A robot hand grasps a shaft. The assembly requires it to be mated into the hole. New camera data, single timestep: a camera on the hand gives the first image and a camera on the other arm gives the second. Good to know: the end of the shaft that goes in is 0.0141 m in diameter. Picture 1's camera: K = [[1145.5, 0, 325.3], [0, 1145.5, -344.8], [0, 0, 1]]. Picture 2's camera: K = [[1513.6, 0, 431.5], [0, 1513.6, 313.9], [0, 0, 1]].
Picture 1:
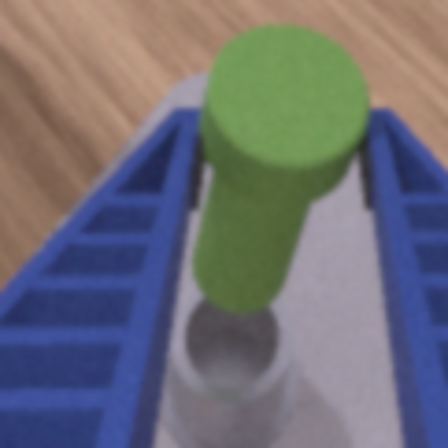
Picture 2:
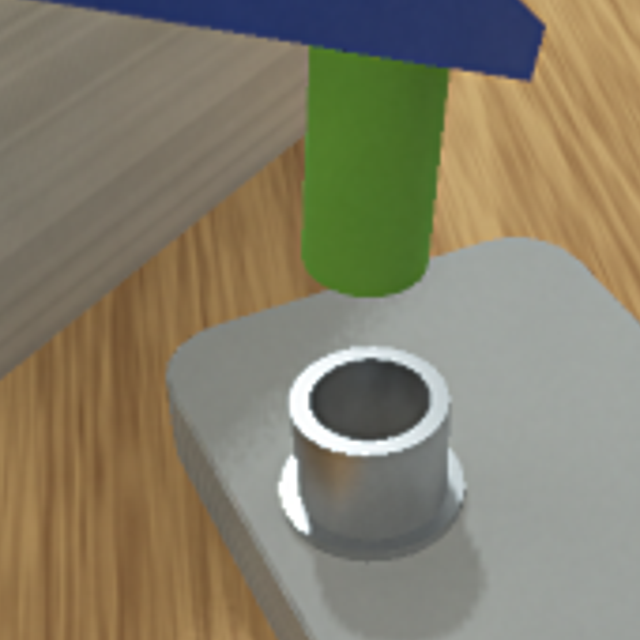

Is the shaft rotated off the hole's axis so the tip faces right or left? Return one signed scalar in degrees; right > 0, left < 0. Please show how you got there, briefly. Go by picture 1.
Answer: Tip at (240,262)
30 mm back along its center line: (275,140)
If it were straight, that would be at (253,141)
The difference has a component of 21.8 px right
At about 7.69 px/mm, that's 21.8 / 7.69 = 2.8 mm
Its top leans asin(2.8 / 30) = 5° that way, so its tip points left
Answer: -5
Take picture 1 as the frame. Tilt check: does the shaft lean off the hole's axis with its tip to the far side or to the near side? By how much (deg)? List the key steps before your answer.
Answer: If it were straight, the shaft would be seen about 28° from end-on
It's seen about 29° from end-on
Its top leans 29 - 28 = 1° to the far side, so its tip points to the near side
Answer: 1° to the near side
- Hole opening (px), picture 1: (232,335)
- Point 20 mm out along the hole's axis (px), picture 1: (239,268)
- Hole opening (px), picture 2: (369,398)
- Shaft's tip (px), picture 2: (365,255)
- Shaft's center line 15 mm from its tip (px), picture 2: (373,144)
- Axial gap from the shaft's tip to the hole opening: 21.4 mm
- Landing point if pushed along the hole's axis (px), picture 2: (370,398)
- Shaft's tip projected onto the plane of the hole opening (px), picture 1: (232,335)
